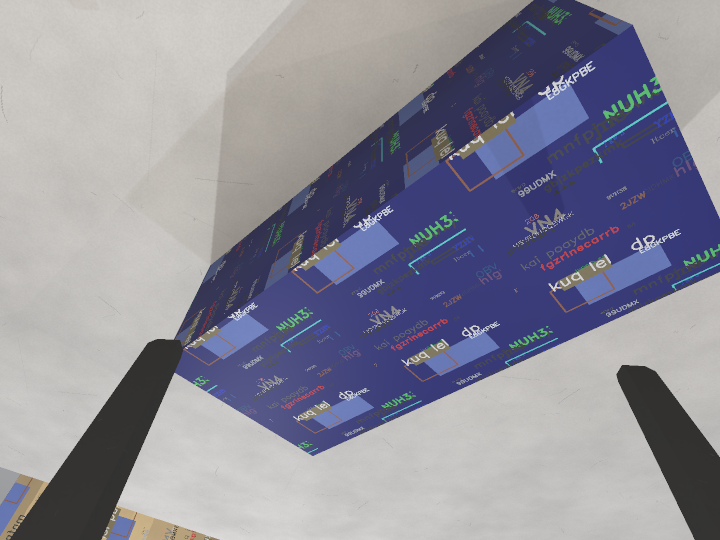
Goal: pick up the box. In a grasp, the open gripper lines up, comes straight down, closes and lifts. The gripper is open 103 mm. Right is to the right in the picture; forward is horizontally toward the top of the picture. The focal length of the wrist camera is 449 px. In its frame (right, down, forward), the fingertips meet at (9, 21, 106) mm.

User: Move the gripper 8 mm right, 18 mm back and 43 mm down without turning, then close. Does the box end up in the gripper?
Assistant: No
